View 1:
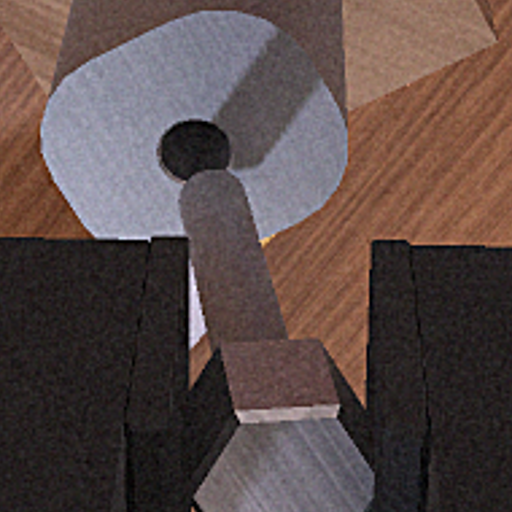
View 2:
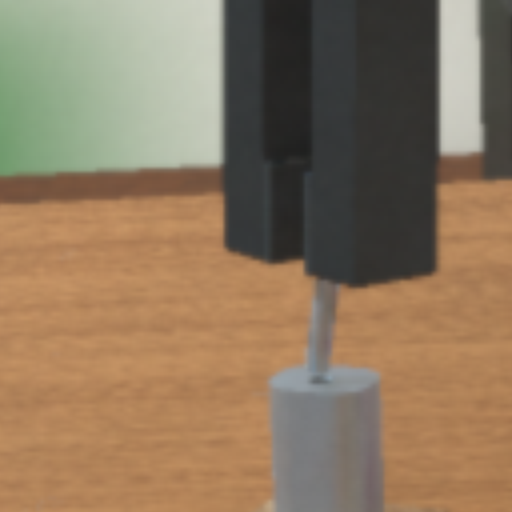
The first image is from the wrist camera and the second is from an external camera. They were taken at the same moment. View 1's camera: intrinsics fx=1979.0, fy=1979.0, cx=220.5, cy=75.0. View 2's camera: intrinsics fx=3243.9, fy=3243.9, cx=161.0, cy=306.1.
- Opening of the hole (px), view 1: (195, 153)
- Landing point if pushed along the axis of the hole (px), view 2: (317, 383)

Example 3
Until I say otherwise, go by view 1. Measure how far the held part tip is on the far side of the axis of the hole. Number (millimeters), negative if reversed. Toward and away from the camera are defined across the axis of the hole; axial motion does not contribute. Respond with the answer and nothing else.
2

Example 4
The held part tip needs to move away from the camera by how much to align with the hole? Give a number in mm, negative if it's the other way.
-2

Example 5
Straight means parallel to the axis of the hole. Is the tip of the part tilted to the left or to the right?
The tip is tilted to the left.
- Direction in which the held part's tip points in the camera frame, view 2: [-0.10, 0.94, 0.34]
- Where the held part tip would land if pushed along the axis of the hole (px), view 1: (213, 179)
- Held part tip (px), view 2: (316, 370)
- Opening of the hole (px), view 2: (321, 379)
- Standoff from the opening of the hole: 3 mm
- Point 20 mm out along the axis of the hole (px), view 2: (318, 285)
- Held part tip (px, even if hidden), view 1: (211, 197)
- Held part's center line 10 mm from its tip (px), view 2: (322, 324)
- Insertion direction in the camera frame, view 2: [0.05, 0.96, 0.26]
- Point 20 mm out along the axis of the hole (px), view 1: (181, 299)

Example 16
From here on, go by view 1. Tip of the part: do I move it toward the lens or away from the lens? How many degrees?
Toward the lens, 4.7°

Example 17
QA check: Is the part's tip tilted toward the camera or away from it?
The tip is tilted 4.7° away from the camera.

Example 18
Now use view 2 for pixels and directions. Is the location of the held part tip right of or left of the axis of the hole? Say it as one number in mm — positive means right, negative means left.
-1

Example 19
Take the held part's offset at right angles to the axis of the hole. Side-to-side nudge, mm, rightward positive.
1 mm
